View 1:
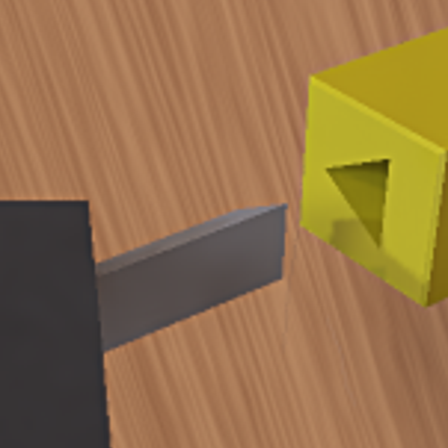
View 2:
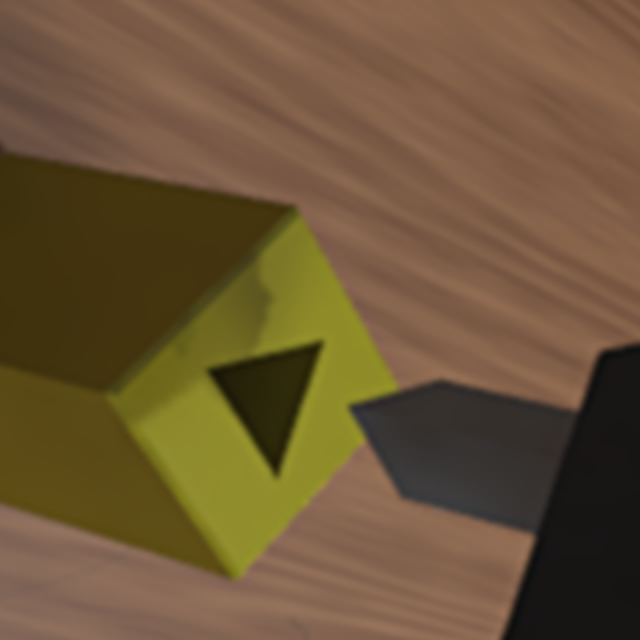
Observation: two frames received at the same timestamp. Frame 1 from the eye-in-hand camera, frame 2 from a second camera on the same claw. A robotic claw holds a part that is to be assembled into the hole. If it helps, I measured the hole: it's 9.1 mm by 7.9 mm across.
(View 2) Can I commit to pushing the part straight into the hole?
Yes. It's lined up and straight, so slide it straight in.
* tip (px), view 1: (268, 230)
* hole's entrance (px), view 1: (364, 192)
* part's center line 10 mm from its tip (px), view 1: (171, 269)
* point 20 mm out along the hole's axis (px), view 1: (178, 268)
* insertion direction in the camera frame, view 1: [0.82, -0.37, 0.43]
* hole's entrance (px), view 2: (270, 396)
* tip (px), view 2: (396, 427)
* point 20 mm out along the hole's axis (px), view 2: (518, 460)
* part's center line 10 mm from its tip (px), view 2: (527, 461)
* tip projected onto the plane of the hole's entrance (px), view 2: (271, 395)
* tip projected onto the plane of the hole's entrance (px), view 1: (363, 192)
